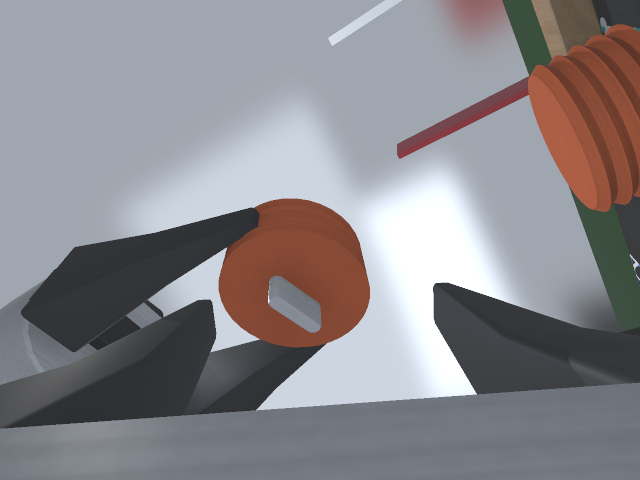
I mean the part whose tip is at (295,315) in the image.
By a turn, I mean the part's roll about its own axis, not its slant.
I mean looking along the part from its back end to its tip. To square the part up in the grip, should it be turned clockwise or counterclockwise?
Counterclockwise
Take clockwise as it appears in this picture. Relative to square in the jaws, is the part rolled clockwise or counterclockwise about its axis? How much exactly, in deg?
14° counterclockwise
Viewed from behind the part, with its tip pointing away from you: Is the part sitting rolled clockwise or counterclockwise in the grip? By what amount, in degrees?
14° clockwise
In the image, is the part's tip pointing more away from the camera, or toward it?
Toward
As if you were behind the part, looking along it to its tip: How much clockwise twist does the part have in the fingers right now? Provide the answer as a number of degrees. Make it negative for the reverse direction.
+14
